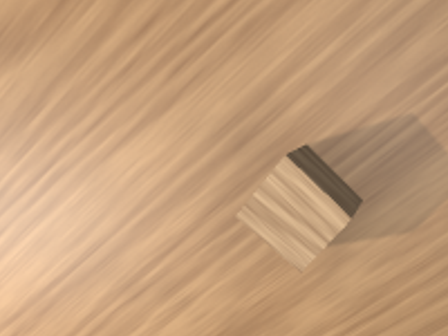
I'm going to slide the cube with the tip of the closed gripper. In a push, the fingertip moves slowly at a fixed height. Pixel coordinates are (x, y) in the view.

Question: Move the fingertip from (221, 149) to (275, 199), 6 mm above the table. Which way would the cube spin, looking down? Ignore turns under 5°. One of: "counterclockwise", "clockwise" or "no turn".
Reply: counterclockwise
